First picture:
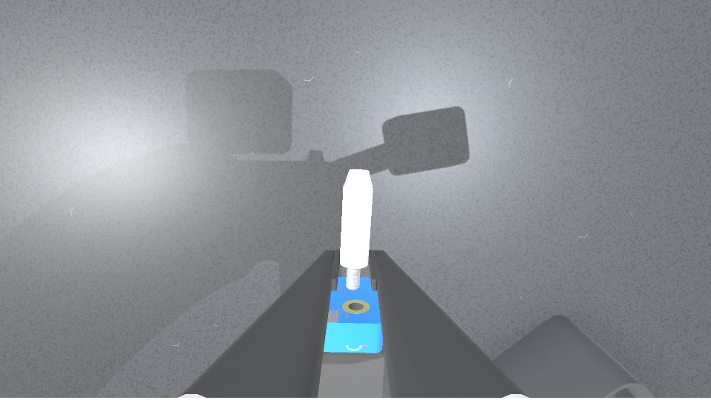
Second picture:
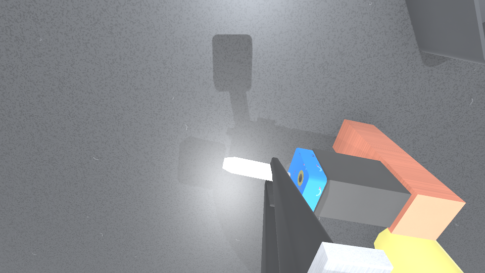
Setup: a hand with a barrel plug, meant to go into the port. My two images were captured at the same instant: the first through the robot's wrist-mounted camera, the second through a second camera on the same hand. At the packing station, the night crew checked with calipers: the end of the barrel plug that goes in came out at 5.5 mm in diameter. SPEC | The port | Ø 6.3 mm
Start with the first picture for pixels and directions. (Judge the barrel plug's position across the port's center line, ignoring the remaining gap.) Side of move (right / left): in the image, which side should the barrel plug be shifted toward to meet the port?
Right
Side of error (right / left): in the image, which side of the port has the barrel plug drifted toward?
Left
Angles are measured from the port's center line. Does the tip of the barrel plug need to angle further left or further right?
Further right
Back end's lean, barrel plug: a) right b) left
a
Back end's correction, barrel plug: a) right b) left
b
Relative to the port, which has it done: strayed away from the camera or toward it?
away
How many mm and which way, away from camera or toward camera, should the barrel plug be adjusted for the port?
2.0 mm toward the camera.
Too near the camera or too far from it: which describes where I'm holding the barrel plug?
Too far from it.
